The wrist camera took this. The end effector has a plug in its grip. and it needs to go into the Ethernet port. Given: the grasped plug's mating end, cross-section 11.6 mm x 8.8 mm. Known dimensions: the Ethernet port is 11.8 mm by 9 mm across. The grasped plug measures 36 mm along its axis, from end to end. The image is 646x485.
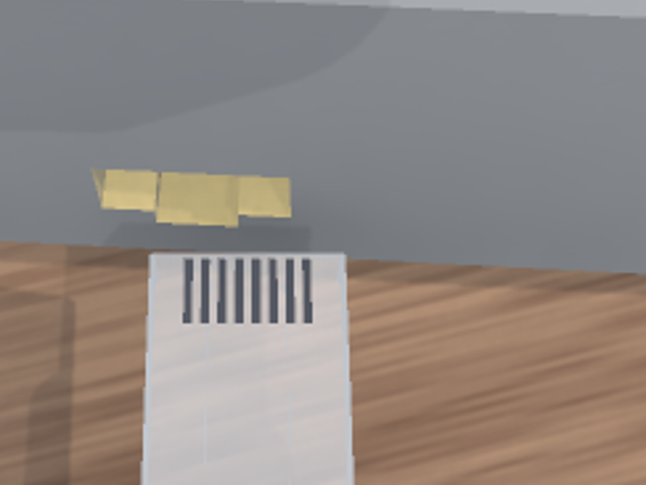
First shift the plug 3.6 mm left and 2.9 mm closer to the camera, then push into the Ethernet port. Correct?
No. Swing the plug's back end 3 degrees left, pivoting on its tip. Then make that move, and slide it straight in.
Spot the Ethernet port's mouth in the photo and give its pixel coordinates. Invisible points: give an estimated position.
[193, 193]
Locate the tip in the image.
[247, 266]
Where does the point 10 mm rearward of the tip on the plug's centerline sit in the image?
[247, 451]
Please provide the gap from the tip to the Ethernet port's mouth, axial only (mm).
3.1
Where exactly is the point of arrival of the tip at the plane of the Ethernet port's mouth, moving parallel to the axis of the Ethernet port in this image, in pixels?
[250, 214]
